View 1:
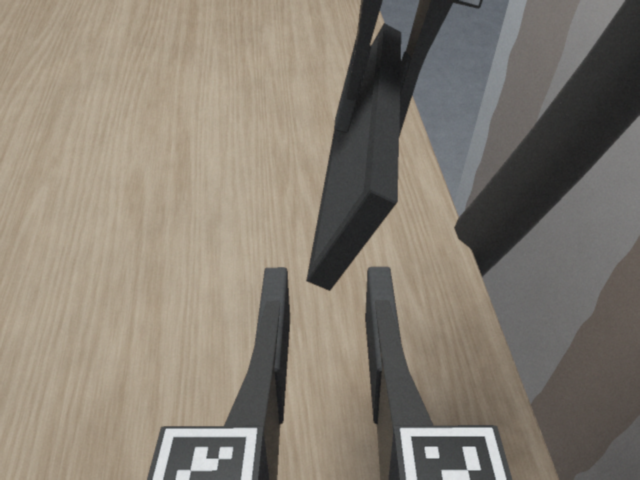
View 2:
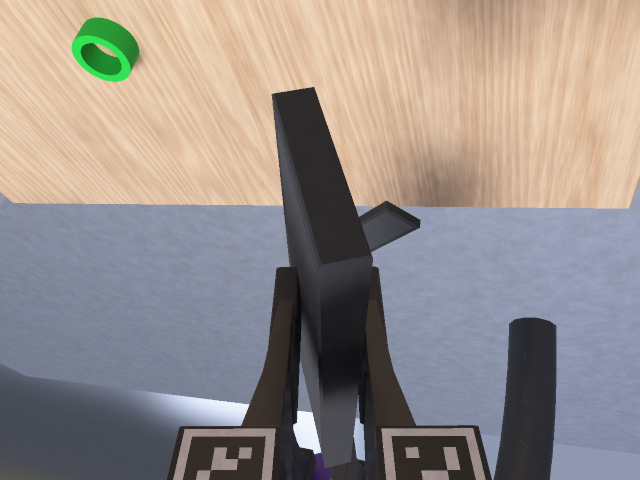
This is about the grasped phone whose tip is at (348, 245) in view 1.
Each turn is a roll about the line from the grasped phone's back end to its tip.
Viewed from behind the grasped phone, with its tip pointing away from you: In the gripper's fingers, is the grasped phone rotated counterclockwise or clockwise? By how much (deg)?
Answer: Counterclockwise, 13°
